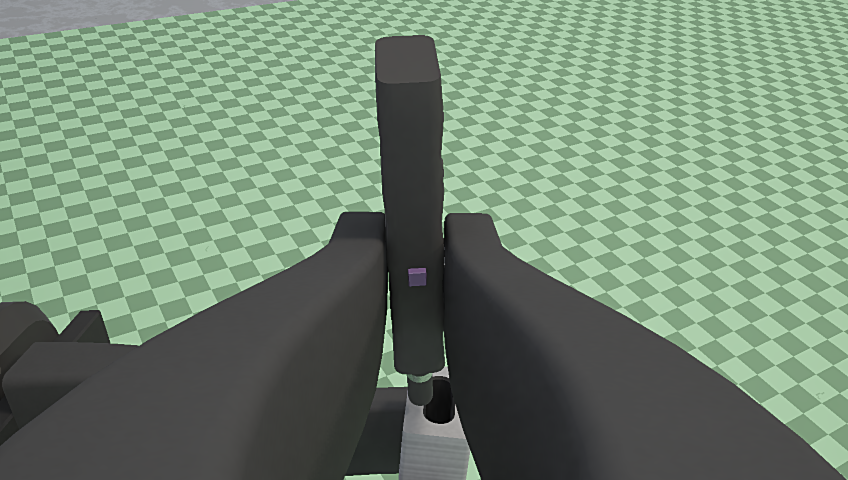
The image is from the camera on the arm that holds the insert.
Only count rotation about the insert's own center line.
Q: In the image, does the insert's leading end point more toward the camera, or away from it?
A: away
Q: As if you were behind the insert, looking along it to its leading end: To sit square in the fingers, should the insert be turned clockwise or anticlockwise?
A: clockwise
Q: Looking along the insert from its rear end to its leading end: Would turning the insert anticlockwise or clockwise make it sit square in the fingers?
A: clockwise
